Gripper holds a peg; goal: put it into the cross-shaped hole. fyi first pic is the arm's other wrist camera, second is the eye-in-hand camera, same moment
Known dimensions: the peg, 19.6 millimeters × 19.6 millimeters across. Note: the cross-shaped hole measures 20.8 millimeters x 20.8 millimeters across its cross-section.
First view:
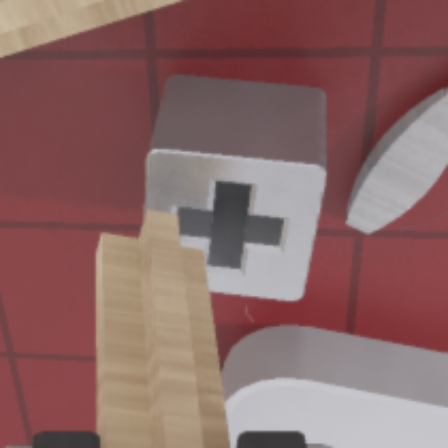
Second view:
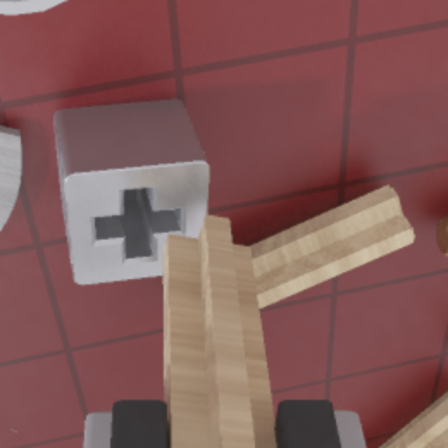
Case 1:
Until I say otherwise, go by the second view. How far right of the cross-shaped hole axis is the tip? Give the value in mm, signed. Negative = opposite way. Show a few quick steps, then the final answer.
Tip at (206, 247), cross-shaped hole at (139, 226)
Gap along the axis ≈ 9.5 mm
Pushed straight in, it lands at (197, 222)
Its miss has a component of 57.1 px right
Scale that way ≈ 4.16 px/mm
Offset = 57.1 / 4.16 = 13.7 mm
=> 13.7
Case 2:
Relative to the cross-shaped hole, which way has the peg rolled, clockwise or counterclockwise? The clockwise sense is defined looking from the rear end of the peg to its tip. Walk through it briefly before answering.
Across its tip, its midline runs from (169, 241) to (242, 252)
Matched to the cross-shaped hole, that would run from (168, 247) to (244, 247)
So it's rolled about 12° clockwise
=> Clockwise
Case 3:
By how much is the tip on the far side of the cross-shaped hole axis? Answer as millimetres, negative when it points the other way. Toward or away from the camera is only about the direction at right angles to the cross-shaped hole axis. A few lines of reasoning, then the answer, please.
The second view: tip at (206, 247), cross-shaped hole at (139, 226)
The first view: tip at (149, 249), cross-shaped hole at (228, 229)
Let g be the gap along the axis, d the offset away from the second view's camera, and s the offset to the right in the second view
s ≈ 13.7 mm
In the second view it looks 8.6 mm out along the axis: 0.63 g + 0.78 d - 0.05 s = 8.6
In the first view it looks 5.3 mm out along the axis: 0.61 g - 0.77 d + 0.2 s = 5.3
Solving: g = 9.5 mm, d = 4.2 mm
=> 4.2
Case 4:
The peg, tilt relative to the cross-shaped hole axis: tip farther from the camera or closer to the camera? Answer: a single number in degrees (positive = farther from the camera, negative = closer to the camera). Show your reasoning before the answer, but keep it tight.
If it were straight, the peg would be seen about 42° from end-on
It's seen about 39° from end-on
Its rear end leans 42 - 39 = 3° closer to the camera, so its tip points farther from the camera
=> 3
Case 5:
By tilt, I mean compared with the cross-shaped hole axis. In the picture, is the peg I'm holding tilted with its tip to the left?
No
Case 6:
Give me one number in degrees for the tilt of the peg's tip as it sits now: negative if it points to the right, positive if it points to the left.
-10°
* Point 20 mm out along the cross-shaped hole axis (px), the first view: (219, 296)
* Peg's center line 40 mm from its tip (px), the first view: (160, 409)
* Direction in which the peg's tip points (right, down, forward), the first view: [-0.01, -0.67, 0.74]
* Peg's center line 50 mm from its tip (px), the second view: (219, 416)
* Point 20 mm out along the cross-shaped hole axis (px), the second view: (154, 282)
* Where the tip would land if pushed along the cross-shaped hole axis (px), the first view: (155, 219)
